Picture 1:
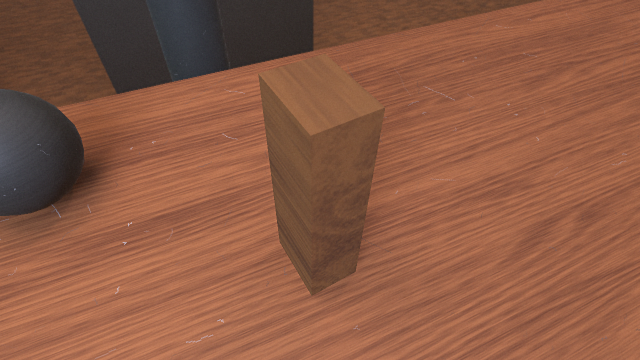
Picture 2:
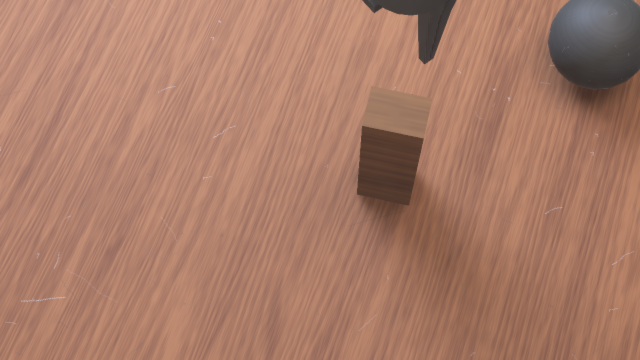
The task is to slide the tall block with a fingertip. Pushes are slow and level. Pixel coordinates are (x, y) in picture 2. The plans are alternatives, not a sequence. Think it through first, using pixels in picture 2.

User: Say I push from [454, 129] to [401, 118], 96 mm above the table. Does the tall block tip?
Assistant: Center of mass: [391, 150]
The push is 96 mm up, and the edge of the base is 20 mm past the center of mass.
Tipping takes table friction over about 0.2, and most tables have more.
Answer: Yes

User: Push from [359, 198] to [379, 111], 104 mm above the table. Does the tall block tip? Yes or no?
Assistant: Center of mass: [391, 150]
The push is 104 mm up, and the edge of the base is 17 mm past the center of mass.
Tipping takes table friction over about 0.2, and most tables have more.
Answer: Yes
